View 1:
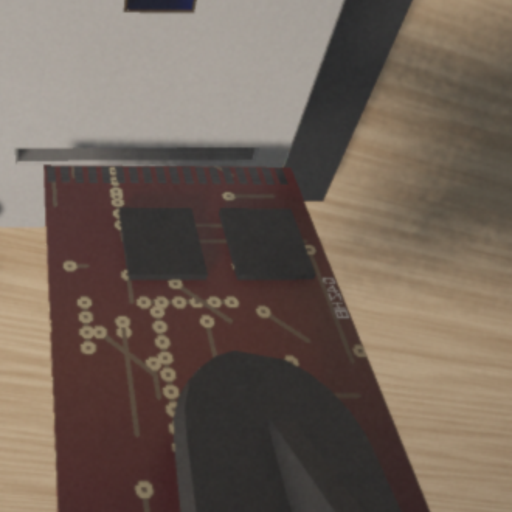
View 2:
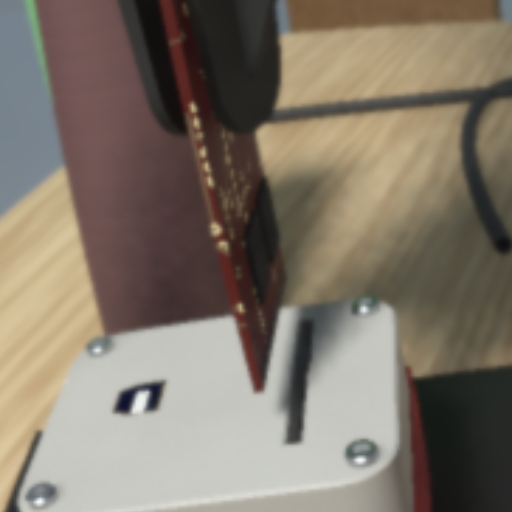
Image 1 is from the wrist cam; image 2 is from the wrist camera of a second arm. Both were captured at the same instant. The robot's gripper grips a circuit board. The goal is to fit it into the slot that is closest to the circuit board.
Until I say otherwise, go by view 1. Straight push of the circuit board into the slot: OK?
Not yet. Move the circuit board 4.1 mm left and 2.6 mm to the far side. Then slide it straight in.
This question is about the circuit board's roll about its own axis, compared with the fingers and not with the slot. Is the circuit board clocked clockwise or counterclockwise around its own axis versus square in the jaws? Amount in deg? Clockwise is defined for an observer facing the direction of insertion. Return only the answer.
17.3° counterclockwise
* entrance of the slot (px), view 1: (137, 156)
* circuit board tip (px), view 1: (167, 169)
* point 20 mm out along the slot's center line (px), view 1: (154, 249)
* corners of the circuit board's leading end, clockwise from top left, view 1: (43, 163), (290, 166), (287, 174), (43, 172)
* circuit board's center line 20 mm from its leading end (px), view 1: (190, 272)
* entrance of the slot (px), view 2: (300, 375)
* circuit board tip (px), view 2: (271, 331)
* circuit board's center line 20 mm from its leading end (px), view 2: (247, 226)
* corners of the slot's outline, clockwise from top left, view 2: (300, 319), (313, 317), (301, 441), (284, 443)
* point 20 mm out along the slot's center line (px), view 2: (276, 272)
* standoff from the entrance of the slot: 7.4 mm
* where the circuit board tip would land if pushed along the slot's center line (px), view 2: (280, 367)
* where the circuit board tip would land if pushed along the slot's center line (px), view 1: (160, 137)
